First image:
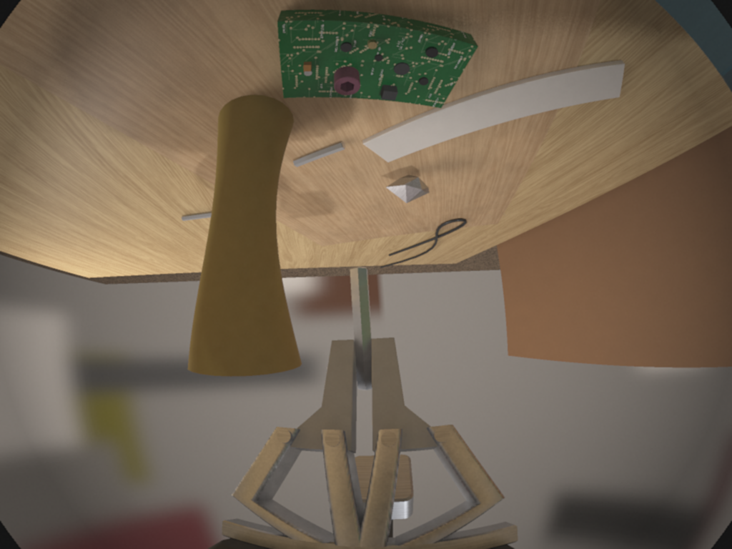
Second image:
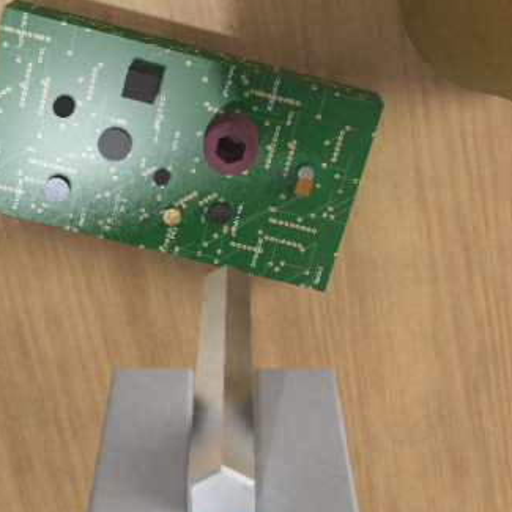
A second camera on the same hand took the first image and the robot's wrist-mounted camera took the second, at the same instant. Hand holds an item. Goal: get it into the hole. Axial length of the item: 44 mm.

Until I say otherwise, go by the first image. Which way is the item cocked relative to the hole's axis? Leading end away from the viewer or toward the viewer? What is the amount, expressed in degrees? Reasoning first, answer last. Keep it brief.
If it were straight, the item would be seen about 79° from end-on
It's seen about 79° from end-on
Its back end leans 79 - 79 = 0°
So: 0°
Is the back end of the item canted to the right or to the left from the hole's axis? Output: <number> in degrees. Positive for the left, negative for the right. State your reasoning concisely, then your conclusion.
Leading end at (358, 268)
30 mm back along its center line: (364, 350)
If it were straight, that would be at (364, 350)
The difference has a component of 0.0 px to the right
At about 2.78 px/mm, that's 0.0 / 2.78 = 0.0 mm
Its back end leans asin(0.0 / 30) = 0° that way
So: 0
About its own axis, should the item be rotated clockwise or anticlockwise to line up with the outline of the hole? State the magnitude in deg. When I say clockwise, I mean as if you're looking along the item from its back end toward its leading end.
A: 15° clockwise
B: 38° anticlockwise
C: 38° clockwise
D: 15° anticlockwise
A
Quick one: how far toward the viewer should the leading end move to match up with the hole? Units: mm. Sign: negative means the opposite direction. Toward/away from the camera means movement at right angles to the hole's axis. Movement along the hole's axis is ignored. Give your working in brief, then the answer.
The first image: leading end at (358, 268), hole at (347, 86)
The second image: leading end at (226, 286), hole at (230, 149)
Let g be the gap along the axis, d the offset away from the first image's camera, and s the offset to the right in the first image
s ≈ 0.5 mm
In the first image it looks 62.1 mm out along the axis: 0.66 g + 0.75 d = 62.1
In the second image it looks 18.4 mm out along the axis: 0.29 g - 0.95 d - 0.08 s = 18.4
Solving: g = 86.2 mm, d = 6.9 mm
So: +6.9
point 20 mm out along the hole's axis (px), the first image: (348, 115)
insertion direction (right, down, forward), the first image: [-0.07, -0.98, 0.16]
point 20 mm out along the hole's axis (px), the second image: (229, 177)
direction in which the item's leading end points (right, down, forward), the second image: [0.01, -0.28, 0.96]
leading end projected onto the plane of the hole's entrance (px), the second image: (231, 120)
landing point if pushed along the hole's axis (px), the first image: (348, 96)
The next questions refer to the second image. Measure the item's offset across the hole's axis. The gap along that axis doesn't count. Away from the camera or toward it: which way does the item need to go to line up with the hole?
away
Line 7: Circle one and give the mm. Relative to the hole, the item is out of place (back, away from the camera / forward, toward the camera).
Forward, toward the camera, 6.7 mm
